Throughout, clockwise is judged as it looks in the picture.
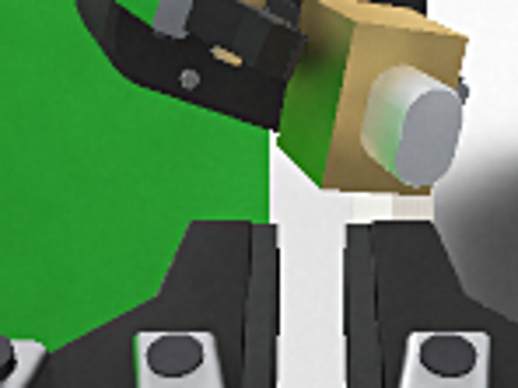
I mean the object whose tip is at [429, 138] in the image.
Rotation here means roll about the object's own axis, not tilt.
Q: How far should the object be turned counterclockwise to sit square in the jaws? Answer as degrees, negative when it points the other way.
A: -13
